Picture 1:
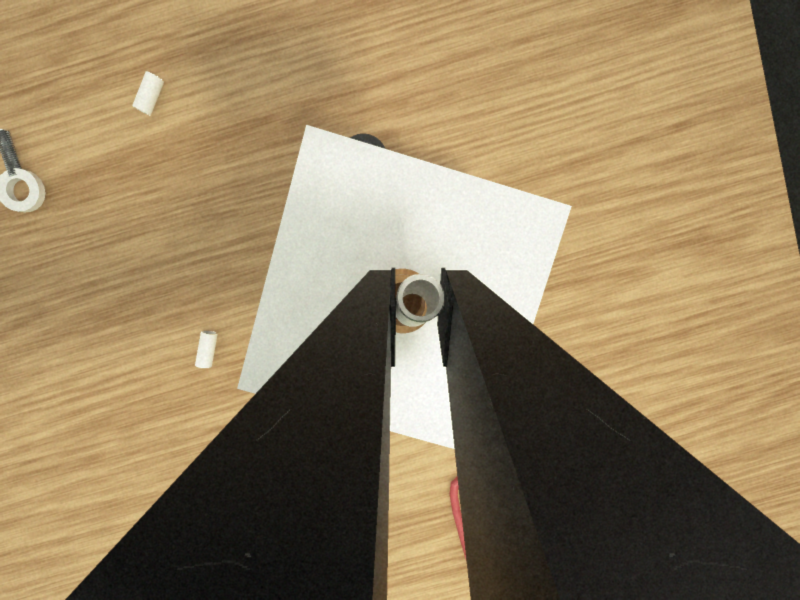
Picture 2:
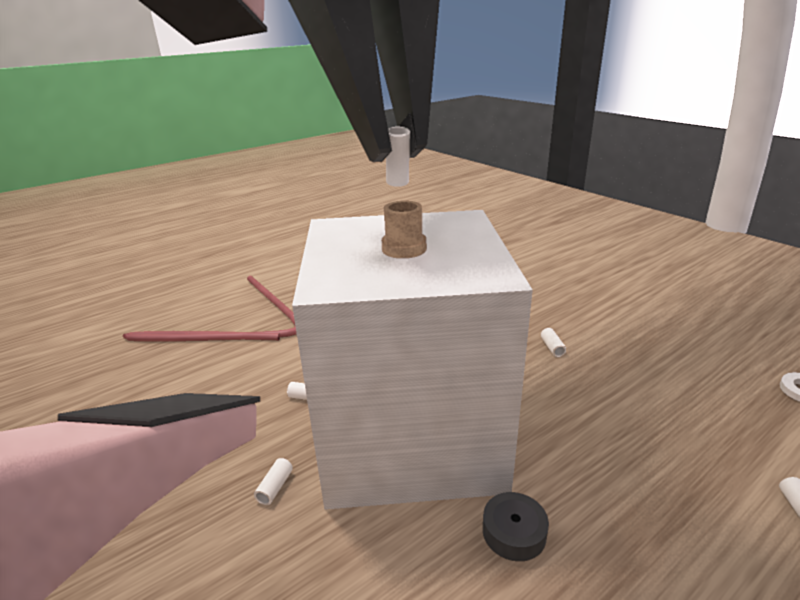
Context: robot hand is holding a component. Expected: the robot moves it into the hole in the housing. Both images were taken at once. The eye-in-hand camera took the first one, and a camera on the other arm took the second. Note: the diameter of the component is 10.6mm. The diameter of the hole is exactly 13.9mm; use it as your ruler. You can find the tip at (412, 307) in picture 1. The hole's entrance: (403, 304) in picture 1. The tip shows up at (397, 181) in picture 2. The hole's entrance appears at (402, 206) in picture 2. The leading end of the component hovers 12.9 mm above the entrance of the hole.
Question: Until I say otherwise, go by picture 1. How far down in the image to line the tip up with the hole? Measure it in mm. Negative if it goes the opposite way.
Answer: 0

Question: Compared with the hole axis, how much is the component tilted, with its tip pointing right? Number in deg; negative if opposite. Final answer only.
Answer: -1.4

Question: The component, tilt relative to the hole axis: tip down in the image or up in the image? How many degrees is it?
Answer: down, 11.0°
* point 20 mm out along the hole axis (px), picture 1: (405, 311)
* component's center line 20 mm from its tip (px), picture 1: (419, 299)
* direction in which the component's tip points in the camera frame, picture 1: [-0.04, 0.10, 0.99]
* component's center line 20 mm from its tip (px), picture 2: (397, 139)
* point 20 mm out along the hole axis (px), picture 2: (401, 165)
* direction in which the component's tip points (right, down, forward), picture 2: [-0.01, 0.76, 0.64]
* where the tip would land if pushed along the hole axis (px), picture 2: (398, 207)
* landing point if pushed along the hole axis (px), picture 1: (410, 303)
